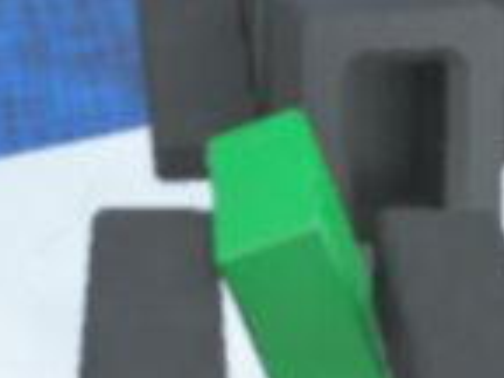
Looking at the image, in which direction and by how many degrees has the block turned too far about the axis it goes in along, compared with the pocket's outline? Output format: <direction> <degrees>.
counterclockwise 22
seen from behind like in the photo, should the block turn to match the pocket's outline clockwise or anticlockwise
clockwise
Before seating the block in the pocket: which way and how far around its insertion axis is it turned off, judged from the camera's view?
counterclockwise 22°
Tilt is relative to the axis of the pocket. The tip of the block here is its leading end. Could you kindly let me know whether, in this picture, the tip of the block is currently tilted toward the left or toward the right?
The tip is tilted toward the right.
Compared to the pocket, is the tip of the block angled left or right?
Right.
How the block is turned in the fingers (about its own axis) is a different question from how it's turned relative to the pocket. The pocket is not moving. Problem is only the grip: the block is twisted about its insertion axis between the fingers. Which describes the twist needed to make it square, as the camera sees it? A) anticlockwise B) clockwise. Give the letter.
B
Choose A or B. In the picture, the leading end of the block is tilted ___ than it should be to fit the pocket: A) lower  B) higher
B
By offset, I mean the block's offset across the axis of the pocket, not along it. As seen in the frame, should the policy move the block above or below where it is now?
Above
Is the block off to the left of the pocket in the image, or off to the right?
It's off to the left.
